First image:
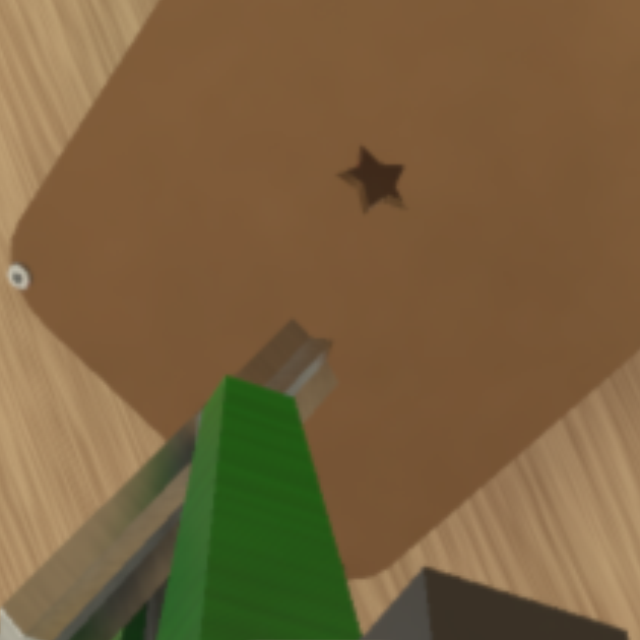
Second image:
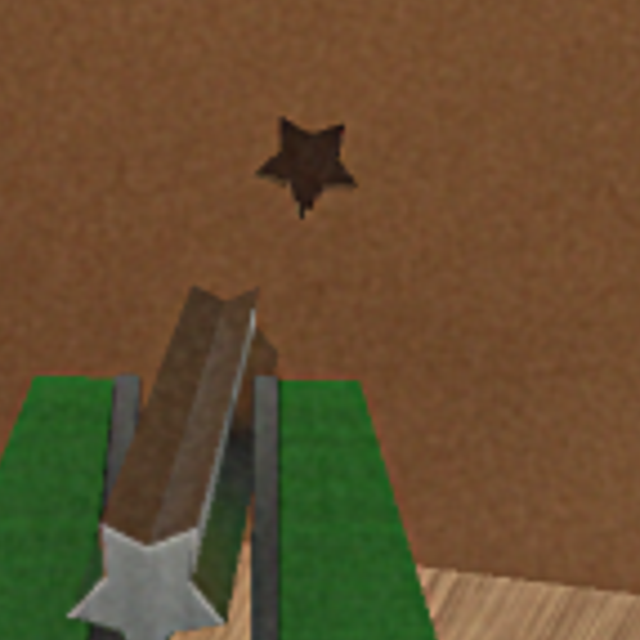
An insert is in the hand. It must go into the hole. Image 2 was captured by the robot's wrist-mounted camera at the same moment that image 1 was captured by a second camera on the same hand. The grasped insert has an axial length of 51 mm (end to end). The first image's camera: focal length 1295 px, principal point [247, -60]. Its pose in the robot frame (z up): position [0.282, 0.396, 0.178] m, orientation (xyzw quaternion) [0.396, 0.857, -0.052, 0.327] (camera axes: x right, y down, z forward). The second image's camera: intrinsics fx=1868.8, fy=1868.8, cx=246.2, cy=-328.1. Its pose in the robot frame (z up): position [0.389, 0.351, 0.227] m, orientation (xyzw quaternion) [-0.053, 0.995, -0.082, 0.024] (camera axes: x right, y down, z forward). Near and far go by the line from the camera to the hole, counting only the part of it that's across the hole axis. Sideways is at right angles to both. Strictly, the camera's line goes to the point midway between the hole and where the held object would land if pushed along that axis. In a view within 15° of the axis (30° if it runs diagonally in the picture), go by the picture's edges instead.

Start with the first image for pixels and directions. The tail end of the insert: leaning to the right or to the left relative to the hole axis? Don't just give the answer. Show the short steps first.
Tip at [308, 353]
30 mm back along its center line: [161, 508]
If it were straight, that would be at [183, 524]
The difference has a component of 26.8 px to the left
At about 10.2 px/mm, that's 26.8 / 10.2 = 2.6 mm
Its tail end leans asin(2.6 / 30) = 5° that way, so its tip points to the right
=> Left
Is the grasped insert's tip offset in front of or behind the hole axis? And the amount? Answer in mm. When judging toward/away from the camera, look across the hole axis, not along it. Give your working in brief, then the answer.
The first image: tip at [308, 353], hole at [374, 181]
The second image: tip at [225, 332], hole at [307, 164]
Let g be the gap along the axis, d the offset away from the first image's camera, and s the offset to the right in the first image
s ≈ 6.6 mm
In the first image it looks 20.8 mm out along the axis: 0.59 g + 0.81 d - 0.03 s = 20.8
In the second image it looks -5.7 mm across the axis (right is positive): -1.0 d + 0.04 s = -5.7
Solving: g = 27.4 mm, d = 6.0 mm
=> 6.0 mm behind
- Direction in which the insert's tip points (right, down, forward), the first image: [0.53, -0.27, 0.80]
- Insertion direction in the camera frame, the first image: [0.46, -0.30, 0.84]
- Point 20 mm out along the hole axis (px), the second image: [301, 231]
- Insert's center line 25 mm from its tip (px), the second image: [194, 435]
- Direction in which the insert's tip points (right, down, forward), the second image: [0.08, 0.05, 1.00]
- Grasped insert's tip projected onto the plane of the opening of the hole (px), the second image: [244, 226]
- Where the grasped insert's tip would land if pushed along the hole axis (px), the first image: [391, 240]
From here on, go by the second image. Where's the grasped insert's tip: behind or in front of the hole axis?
Behind
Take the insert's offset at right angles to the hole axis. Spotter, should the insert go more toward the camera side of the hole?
Yes
